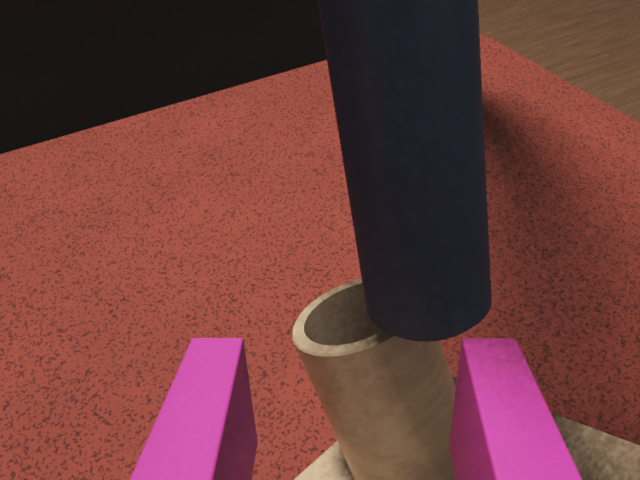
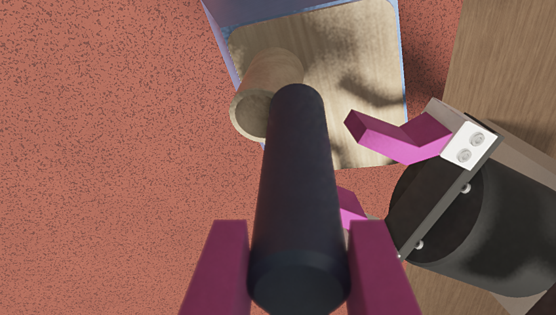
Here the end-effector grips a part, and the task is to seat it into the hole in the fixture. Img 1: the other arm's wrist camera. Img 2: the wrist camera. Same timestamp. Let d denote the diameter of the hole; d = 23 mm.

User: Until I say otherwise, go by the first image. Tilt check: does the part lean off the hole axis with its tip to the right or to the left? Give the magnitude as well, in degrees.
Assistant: 10° left
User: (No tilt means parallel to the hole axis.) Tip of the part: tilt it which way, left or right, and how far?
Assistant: 10° to the right
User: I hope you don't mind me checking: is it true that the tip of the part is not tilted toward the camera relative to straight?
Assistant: Yes
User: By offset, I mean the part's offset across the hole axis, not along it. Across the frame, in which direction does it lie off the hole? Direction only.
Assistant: right
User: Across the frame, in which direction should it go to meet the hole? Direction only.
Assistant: left
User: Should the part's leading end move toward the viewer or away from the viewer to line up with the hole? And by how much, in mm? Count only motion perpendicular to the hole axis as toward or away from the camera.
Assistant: 12.6 mm away
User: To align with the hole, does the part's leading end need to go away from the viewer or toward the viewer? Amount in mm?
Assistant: 12.6 mm away
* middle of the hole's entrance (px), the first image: [356, 310]
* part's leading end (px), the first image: [428, 310]
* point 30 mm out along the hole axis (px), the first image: [304, 178]
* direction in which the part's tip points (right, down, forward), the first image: [0.17, 0.88, 0.44]
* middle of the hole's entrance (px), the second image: [260, 117]
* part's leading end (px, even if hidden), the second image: [296, 107]
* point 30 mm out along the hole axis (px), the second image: [243, 161]
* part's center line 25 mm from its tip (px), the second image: [297, 136]
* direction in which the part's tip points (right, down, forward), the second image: [0.04, -0.54, 0.84]
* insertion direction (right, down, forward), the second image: [0.18, -0.64, 0.75]
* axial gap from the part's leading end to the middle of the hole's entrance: 1.9 mm
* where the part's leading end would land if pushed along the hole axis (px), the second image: [297, 104]
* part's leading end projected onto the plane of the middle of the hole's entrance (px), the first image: [431, 319]
